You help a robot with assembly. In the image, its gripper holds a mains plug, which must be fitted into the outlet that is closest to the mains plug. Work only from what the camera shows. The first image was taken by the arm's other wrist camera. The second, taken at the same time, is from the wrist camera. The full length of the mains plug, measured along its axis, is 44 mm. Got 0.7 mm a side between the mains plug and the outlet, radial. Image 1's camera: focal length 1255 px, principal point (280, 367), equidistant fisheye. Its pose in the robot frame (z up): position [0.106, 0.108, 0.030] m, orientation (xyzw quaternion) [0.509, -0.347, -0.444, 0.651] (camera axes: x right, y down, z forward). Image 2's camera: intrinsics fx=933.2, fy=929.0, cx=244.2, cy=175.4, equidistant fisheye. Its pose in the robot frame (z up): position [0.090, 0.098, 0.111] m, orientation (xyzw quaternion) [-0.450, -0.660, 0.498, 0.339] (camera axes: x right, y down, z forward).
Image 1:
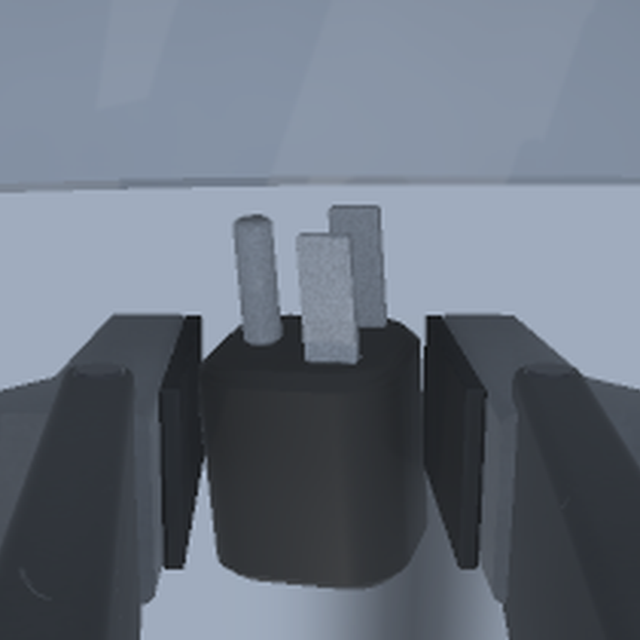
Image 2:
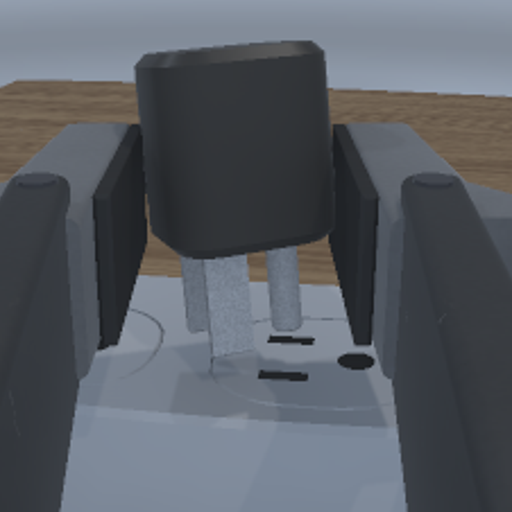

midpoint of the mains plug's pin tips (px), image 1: (298, 218)
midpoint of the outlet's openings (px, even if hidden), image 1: (208, 170)
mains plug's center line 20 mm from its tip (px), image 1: (310, 375)
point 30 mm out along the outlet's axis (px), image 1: (211, 411)
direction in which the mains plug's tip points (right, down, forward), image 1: [-0.08, -0.93, -0.35]
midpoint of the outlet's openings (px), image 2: (319, 359)
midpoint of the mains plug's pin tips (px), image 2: (251, 335)
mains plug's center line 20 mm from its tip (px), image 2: (240, 208)
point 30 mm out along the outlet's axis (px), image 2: (324, 178)
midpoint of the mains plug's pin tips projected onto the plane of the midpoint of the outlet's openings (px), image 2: (251, 366)
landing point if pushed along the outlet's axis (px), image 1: (298, 172)

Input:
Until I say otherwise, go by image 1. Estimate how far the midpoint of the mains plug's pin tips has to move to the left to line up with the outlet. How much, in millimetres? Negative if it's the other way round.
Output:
10.7

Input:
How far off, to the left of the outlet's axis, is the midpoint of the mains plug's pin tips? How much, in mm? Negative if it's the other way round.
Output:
-10.7

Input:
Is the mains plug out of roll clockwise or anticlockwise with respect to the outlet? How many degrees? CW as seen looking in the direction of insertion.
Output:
27° anticlockwise

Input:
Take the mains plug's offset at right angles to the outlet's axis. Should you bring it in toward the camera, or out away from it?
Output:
Out away from it

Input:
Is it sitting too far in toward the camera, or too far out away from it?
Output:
Too far in toward the camera

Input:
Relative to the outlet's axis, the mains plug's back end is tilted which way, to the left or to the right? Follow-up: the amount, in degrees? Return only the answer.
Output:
5° right

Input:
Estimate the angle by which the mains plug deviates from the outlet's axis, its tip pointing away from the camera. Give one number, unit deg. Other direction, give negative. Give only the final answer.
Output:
-6

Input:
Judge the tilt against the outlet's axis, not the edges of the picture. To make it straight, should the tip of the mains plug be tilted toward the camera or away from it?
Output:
The tip should be tilted 6° away from the camera.

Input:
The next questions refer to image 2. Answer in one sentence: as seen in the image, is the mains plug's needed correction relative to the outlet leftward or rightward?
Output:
Its needed correction is rightward.

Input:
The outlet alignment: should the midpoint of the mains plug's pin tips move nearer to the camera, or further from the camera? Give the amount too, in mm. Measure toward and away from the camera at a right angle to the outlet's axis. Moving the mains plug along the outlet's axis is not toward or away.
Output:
3.0 mm further

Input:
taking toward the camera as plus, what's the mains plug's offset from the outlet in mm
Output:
+3.0 mm
